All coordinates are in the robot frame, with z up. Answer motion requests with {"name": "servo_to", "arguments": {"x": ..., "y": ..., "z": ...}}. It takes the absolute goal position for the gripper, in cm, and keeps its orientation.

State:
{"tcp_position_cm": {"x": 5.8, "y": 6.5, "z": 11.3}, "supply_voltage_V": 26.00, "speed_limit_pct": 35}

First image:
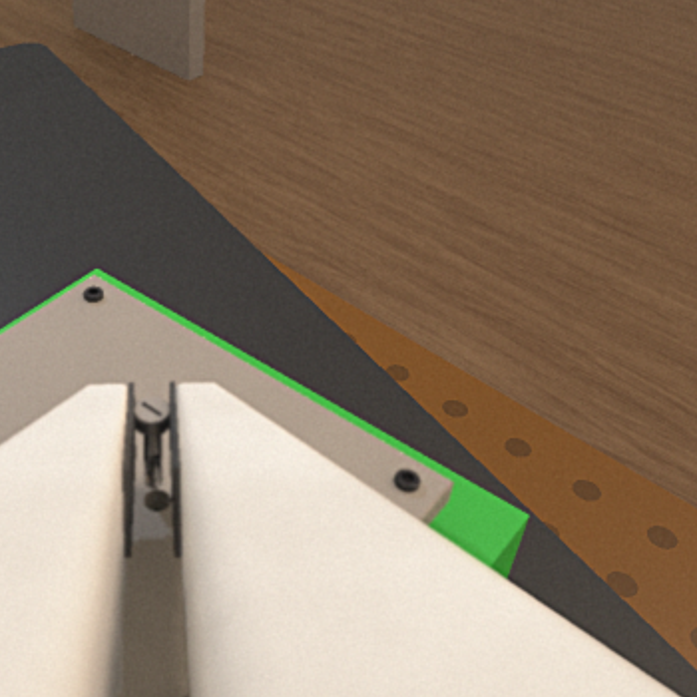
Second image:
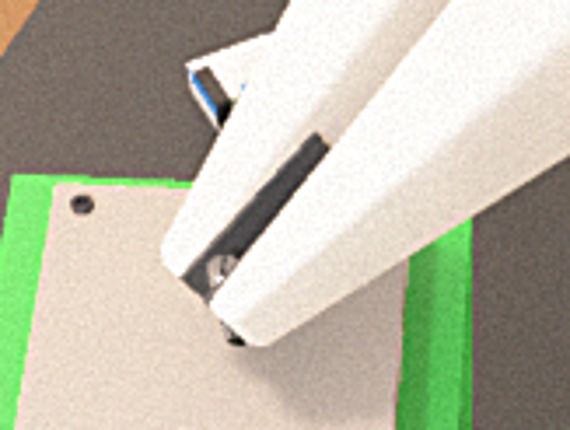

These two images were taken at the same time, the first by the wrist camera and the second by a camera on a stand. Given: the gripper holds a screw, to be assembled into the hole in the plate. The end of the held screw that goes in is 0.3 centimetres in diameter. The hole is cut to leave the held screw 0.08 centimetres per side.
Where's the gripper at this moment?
{"x": 5.8, "y": 6.5, "z": 11.3}
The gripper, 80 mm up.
{"name": "servo_to", "arguments": {"x": 5.8, "y": 6.5, "z": 19.3}}
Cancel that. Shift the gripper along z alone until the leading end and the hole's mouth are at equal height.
{"name": "servo_to", "arguments": {"x": 5.8, "y": 6.5, "z": 11.1}}
